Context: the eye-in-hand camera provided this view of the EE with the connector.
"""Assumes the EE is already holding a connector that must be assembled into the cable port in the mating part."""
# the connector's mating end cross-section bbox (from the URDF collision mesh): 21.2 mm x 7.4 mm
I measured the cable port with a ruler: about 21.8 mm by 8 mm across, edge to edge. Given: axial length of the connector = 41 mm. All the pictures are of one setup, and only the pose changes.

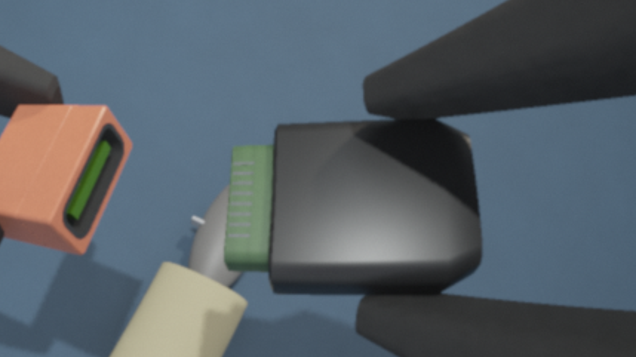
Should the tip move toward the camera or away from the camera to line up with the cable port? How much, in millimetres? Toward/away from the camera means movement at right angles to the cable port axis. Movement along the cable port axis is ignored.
0 mm
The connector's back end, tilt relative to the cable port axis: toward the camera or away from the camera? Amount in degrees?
away, 12.4°
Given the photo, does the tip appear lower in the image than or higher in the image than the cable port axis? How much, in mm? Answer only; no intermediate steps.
lower, 2 mm
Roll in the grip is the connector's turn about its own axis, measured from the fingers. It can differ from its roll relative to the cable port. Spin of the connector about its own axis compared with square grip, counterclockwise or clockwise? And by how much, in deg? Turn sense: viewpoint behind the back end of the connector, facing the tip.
clockwise, 23.9°
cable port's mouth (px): (95, 180)
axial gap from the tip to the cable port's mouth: 29 mm

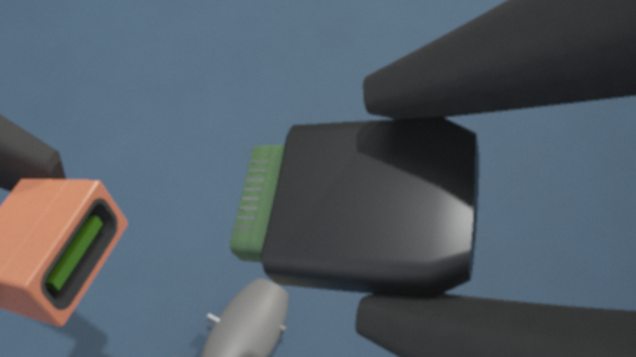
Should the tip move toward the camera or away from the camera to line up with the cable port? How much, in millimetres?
toward, 14 mm
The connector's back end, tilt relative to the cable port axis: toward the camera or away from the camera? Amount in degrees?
0.0°
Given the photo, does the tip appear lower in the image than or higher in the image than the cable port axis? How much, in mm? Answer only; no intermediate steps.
higher, 12 mm
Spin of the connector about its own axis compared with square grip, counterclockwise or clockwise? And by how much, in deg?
clockwise, 24.5°
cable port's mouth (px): (81, 253)
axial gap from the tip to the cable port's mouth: 28 mm

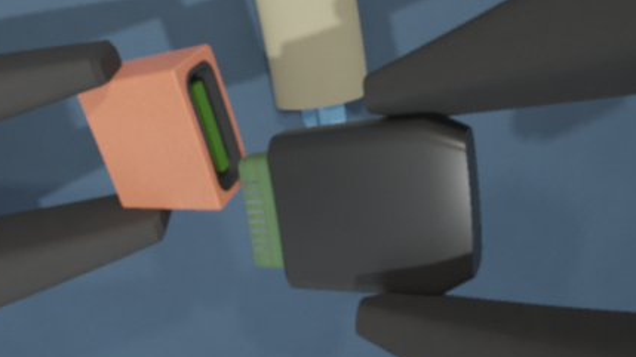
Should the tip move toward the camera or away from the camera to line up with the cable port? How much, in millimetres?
toward, 8 mm
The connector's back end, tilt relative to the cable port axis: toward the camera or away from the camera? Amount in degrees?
toward, 3.2°
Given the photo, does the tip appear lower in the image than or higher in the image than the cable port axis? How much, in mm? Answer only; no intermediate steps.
lower, 15 mm
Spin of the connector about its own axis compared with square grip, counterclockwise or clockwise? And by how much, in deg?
counterclockwise, 18.5°
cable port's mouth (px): (216, 126)
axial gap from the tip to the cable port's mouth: 3 mm

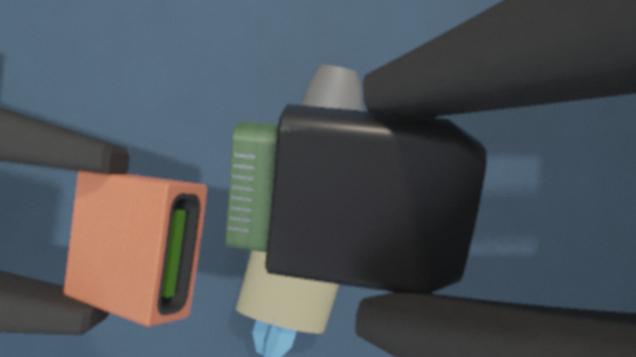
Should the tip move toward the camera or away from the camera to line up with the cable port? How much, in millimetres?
away, 7 mm
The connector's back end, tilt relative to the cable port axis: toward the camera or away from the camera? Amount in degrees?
away, 20.7°
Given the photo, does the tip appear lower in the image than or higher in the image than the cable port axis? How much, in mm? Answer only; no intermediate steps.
higher, 14 mm
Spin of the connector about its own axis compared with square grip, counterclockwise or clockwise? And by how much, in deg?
counterclockwise, 19.8°
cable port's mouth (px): (179, 254)
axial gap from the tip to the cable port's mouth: 13 mm

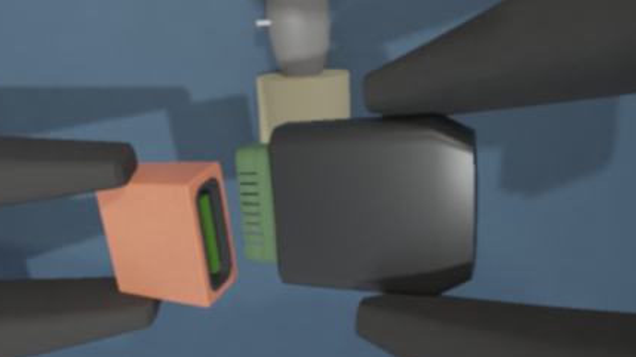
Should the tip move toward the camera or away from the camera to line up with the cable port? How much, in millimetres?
away, 7 mm
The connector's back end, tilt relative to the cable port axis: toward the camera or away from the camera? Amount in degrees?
toward, 0.5°
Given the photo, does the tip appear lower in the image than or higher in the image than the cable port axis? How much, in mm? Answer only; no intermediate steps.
higher, 7 mm
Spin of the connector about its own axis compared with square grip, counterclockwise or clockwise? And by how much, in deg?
counterclockwise, 16.5°
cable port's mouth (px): (215, 235)
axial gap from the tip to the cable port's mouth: 11 mm

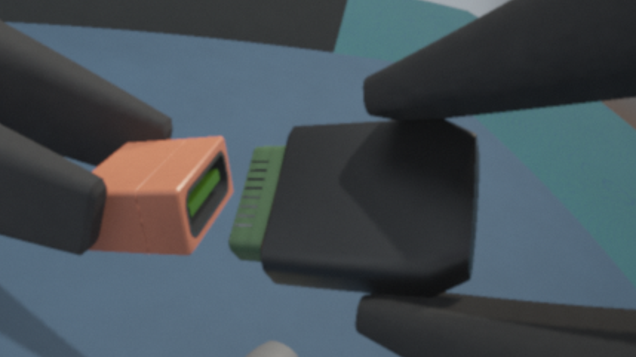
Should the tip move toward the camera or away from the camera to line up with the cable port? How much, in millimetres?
away, 4 mm
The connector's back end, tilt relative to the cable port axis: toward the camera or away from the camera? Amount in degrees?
toward, 9.8°
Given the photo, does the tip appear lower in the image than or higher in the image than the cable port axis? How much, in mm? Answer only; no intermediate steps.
lower, 2 mm
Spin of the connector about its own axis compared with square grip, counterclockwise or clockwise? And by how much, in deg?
clockwise, 27.8°
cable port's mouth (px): (209, 191)
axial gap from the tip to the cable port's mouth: 10 mm

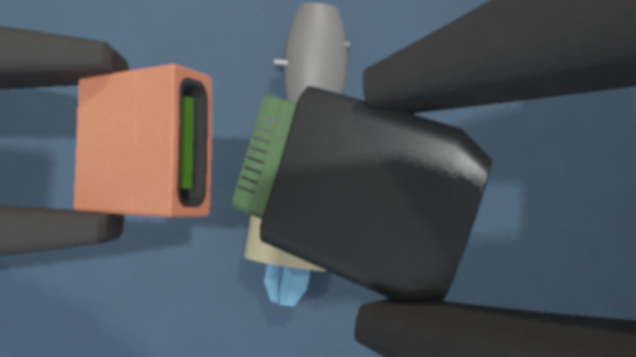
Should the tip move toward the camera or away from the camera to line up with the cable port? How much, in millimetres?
toward, 5 mm
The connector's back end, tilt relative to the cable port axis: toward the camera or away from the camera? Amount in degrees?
toward, 0.6°
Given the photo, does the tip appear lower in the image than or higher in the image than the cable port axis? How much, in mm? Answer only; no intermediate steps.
lower, 2 mm
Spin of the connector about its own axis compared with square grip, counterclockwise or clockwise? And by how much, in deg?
counterclockwise, 0.2°
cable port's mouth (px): (193, 142)
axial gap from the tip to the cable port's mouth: 10 mm

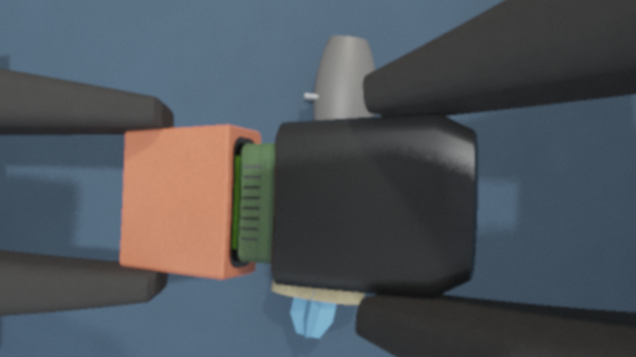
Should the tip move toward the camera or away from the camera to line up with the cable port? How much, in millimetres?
0 mm
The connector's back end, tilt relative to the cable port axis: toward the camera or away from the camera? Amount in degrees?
0.0°
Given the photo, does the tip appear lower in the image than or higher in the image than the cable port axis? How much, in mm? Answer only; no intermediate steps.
0 mm
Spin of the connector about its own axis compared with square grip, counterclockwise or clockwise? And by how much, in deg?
0.0°
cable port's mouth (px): (244, 202)
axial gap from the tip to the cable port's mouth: 1 mm
